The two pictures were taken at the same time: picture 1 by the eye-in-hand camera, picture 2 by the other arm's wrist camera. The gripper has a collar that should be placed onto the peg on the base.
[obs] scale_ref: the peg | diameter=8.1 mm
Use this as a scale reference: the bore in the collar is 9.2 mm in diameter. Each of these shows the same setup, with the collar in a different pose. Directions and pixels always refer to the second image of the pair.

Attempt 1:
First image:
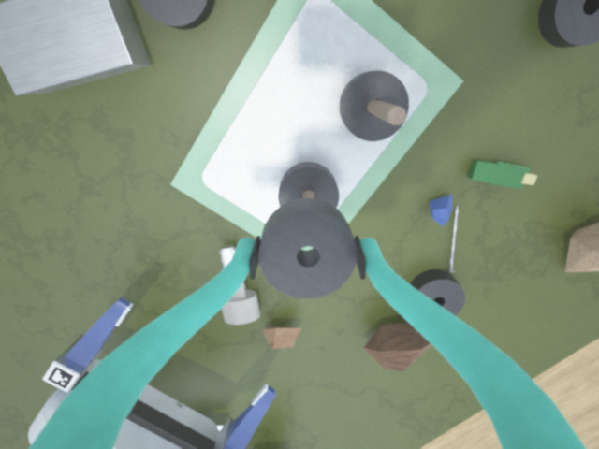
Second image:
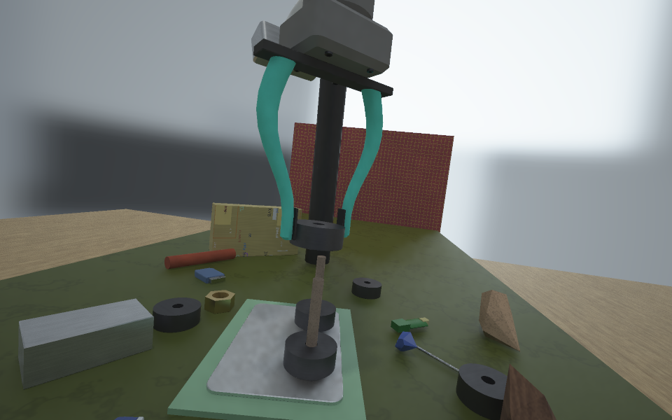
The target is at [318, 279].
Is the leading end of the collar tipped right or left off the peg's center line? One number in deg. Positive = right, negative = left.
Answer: -1
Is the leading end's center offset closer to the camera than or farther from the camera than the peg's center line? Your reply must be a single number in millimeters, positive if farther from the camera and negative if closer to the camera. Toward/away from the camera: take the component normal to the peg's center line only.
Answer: +2.5
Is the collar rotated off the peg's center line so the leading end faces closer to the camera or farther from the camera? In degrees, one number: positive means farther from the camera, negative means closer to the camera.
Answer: -1
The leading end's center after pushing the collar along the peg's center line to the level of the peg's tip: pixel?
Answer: [312, 277]

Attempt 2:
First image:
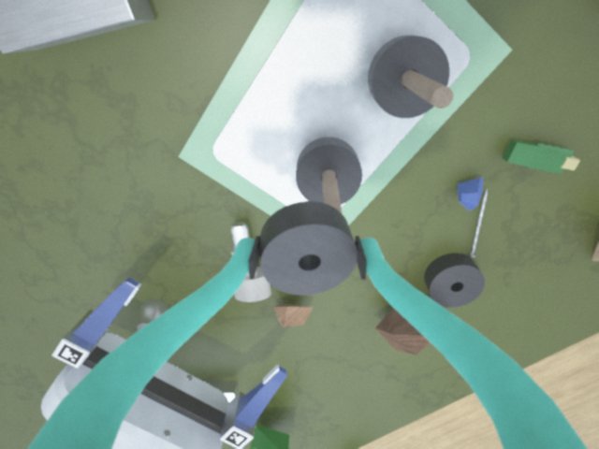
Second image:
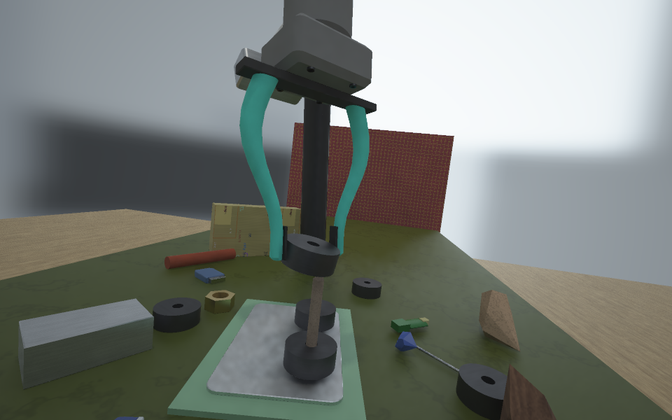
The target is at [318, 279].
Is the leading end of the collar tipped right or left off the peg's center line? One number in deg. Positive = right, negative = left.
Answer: -11
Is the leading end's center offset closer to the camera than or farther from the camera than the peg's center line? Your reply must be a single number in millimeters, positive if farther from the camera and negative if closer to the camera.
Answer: -9.6
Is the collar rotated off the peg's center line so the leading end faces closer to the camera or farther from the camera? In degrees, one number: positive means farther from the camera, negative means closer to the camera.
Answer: +3
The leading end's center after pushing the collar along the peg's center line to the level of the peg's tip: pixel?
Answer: [304, 282]

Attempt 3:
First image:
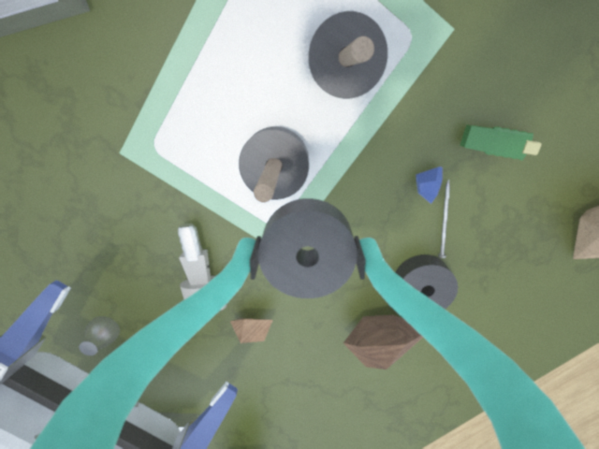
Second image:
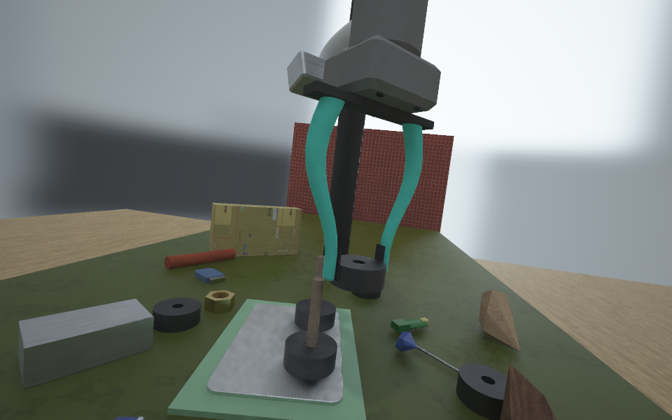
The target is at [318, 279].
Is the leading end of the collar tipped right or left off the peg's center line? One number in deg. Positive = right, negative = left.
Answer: 0
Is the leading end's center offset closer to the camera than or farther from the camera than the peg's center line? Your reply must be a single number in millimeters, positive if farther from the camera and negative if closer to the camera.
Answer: -4.4
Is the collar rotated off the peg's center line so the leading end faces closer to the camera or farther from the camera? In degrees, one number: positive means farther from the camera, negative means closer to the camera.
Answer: 0
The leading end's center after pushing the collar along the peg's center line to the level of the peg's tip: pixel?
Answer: [356, 285]
